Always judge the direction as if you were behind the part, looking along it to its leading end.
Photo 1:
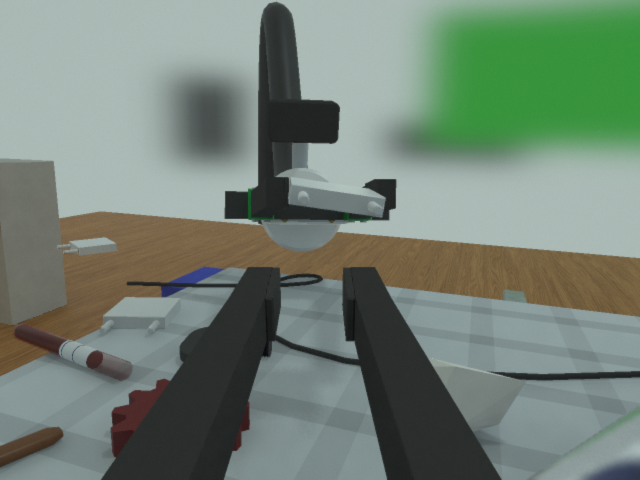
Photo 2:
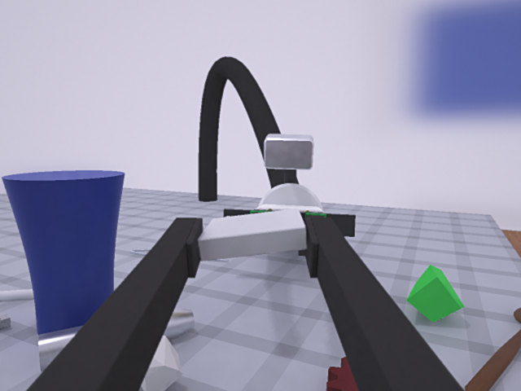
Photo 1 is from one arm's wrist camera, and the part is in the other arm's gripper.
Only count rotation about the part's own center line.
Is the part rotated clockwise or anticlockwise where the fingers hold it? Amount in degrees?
7 degrees anticlockwise
